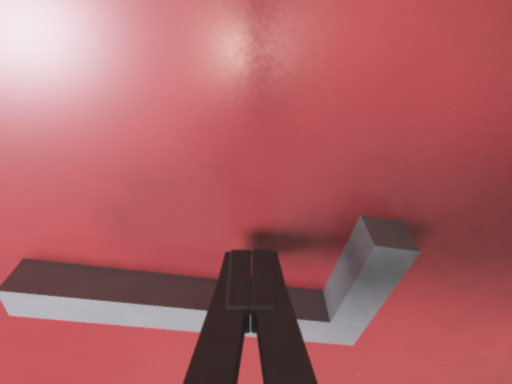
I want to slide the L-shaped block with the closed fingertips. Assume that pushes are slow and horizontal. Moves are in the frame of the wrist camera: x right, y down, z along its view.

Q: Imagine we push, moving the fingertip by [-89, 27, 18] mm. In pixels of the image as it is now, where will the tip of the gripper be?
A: [62, 310]

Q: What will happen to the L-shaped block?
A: It slides, and turns counterclockwise by about 15° (seen from above).

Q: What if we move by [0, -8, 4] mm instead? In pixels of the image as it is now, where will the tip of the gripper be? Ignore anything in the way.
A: [251, 241]

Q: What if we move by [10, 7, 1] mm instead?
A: [274, 278]

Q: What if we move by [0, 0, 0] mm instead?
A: [251, 262]
